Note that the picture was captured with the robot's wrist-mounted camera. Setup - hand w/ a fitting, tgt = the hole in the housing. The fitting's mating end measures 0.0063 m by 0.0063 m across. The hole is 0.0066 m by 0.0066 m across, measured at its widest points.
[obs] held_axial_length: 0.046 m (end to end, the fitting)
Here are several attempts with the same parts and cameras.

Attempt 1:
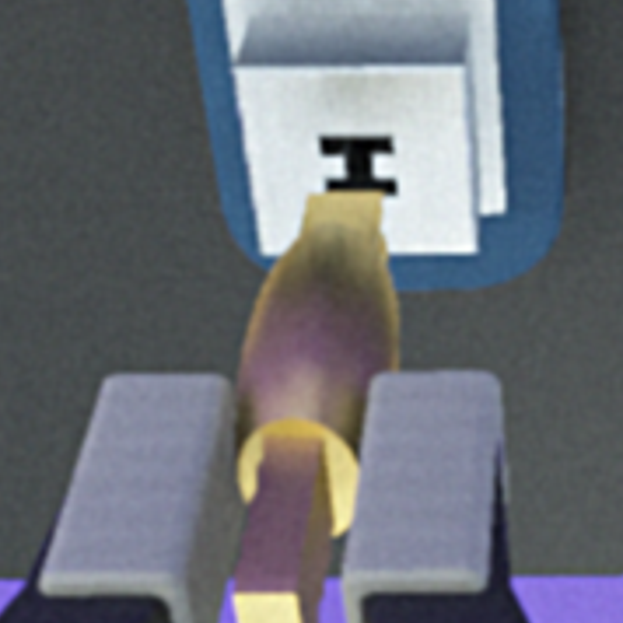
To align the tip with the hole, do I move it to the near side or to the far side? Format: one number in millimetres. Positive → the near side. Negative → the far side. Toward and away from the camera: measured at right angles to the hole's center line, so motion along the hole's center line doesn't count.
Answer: 0.0
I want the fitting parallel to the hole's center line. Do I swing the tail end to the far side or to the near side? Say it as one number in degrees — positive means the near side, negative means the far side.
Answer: 0
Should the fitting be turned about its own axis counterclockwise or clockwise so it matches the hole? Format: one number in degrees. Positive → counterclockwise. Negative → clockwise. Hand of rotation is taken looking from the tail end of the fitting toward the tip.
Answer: 0
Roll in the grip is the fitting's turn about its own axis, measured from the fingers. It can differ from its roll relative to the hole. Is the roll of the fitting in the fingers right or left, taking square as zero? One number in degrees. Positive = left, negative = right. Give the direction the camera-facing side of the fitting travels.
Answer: 0
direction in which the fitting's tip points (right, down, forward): [0.00, -0.61, 0.79]

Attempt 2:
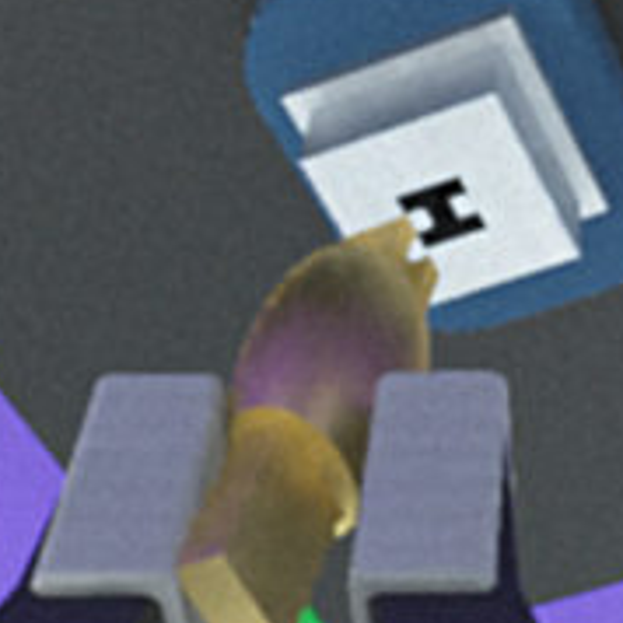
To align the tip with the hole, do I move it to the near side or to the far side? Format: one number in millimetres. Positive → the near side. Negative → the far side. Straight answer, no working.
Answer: -5.5
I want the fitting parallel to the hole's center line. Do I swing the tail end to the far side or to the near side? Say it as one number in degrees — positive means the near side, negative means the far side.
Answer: -6
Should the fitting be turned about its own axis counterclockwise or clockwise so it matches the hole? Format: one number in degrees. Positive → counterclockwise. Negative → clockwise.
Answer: -3
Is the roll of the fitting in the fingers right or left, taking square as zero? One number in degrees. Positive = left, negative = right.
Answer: 24
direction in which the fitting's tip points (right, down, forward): [0.14, -0.51, 0.85]

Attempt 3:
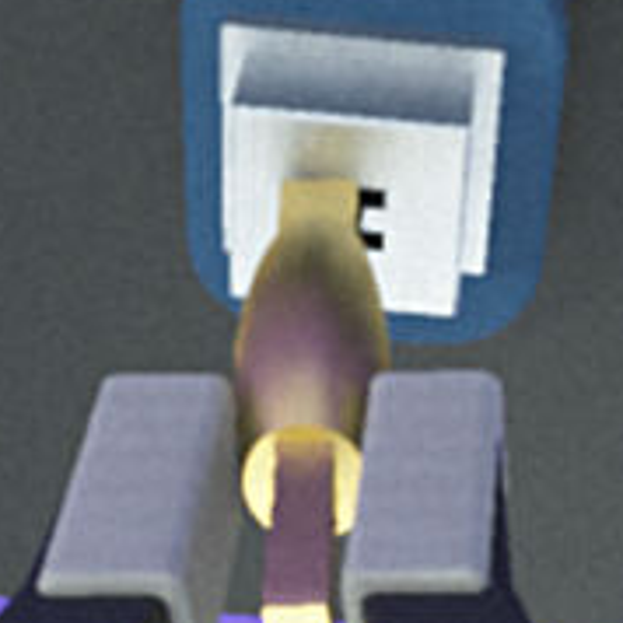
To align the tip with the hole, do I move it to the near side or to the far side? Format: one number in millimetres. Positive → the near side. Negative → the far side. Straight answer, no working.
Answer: -0.9
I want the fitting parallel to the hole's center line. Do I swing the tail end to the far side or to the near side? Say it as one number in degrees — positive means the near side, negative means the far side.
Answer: 2
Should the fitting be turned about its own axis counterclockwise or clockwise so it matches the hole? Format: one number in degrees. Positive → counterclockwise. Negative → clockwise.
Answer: -4
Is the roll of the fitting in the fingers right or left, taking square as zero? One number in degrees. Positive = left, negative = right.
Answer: -4
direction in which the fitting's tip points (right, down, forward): [-0.08, -0.66, 0.75]

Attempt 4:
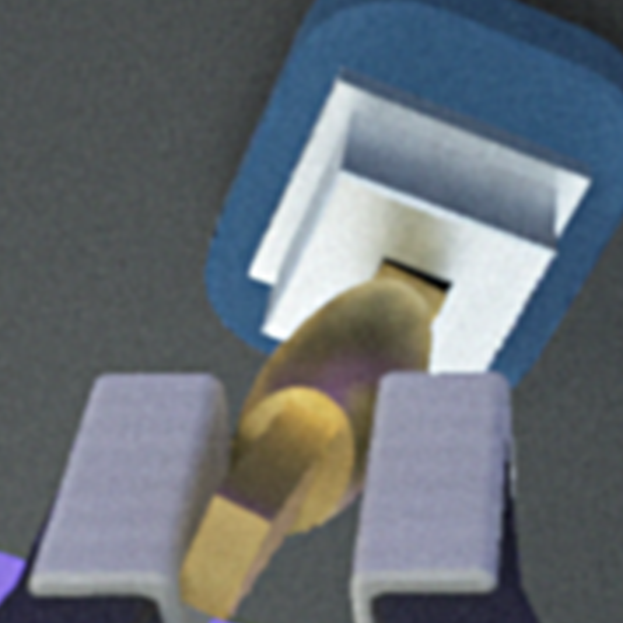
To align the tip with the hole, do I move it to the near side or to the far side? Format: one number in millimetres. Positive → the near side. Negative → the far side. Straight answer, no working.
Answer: 0.0
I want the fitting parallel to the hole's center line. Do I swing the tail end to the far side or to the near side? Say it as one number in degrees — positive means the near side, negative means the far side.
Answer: -18
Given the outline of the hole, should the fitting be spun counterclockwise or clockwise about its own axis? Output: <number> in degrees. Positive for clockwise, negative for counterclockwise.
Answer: 1
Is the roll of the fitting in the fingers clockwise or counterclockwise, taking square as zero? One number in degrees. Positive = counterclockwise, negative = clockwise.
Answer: -27
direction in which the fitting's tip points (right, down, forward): [0.16, -0.34, 0.93]

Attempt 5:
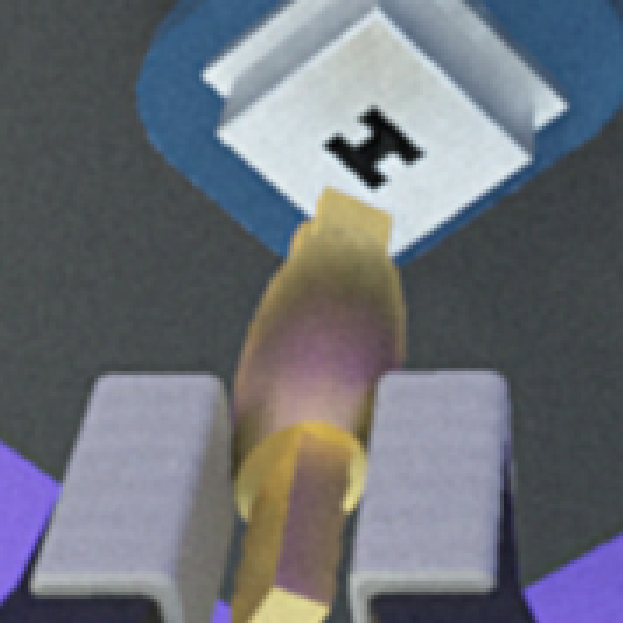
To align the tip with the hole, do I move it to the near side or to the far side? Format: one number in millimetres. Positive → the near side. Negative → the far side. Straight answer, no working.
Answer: 1.7
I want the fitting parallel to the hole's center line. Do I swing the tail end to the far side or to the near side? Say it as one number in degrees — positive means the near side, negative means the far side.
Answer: -2
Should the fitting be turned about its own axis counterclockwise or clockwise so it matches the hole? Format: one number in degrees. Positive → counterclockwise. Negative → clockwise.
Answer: -20
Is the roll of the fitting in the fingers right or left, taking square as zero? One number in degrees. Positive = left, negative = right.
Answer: -31
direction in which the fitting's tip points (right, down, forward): [-0.01, -0.61, 0.80]

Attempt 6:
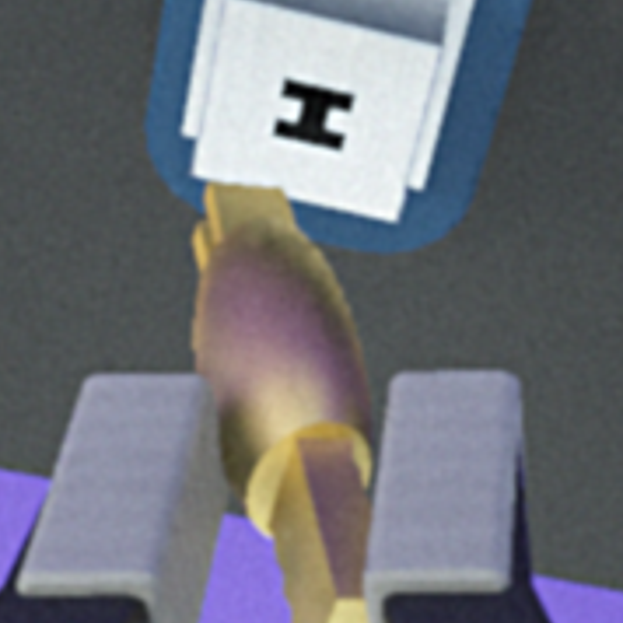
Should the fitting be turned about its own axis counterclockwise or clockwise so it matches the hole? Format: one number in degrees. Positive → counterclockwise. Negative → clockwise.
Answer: 3
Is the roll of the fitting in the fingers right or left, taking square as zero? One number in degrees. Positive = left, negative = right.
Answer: -21
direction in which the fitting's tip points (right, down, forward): [-0.29, -0.64, 0.71]

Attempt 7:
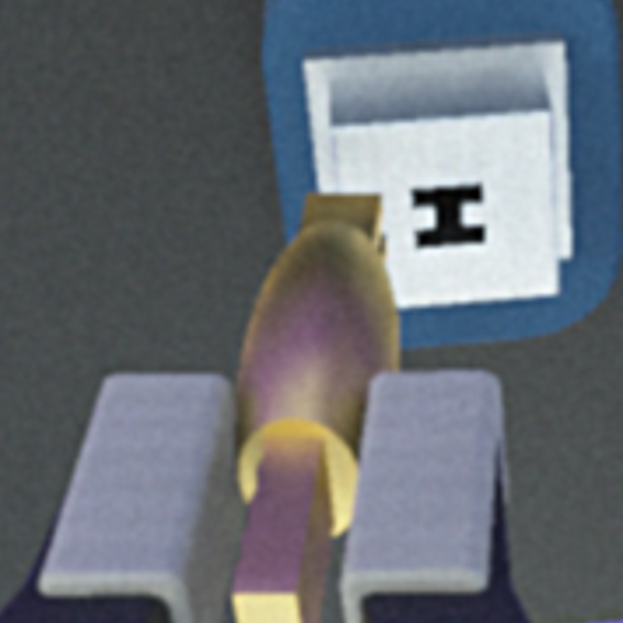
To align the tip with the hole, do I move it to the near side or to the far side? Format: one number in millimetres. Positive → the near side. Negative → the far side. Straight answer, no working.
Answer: -6.2
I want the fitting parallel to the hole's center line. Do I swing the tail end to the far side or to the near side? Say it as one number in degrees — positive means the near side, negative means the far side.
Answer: 3
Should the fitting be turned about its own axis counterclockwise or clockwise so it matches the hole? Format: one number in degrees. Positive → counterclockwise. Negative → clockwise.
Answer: 0
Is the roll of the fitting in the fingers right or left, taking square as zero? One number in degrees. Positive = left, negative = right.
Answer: 0
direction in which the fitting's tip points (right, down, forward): [0.00, -0.61, 0.79]

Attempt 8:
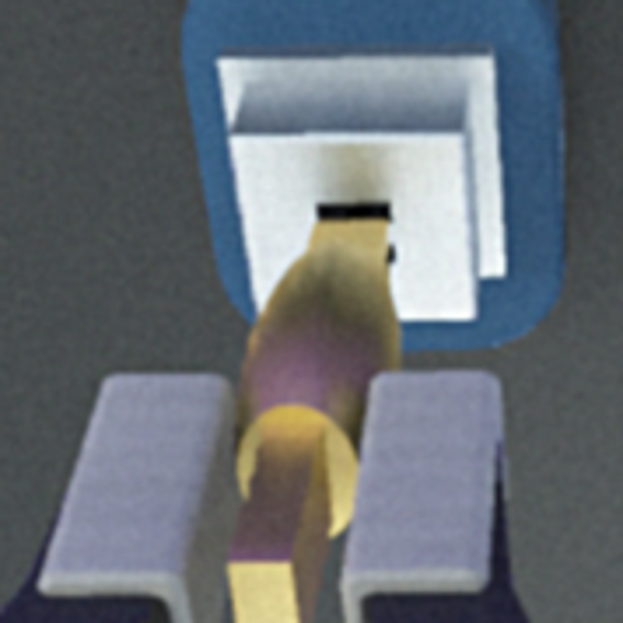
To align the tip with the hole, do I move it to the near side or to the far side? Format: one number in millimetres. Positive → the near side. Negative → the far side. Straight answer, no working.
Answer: -0.1
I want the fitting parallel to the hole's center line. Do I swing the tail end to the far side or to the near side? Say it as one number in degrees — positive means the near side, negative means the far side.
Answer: -6
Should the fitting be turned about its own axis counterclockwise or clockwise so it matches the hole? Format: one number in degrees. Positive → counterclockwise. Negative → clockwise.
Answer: 0
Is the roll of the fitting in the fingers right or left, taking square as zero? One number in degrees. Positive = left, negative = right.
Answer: 0
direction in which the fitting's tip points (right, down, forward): [0.01, -0.52, 0.86]
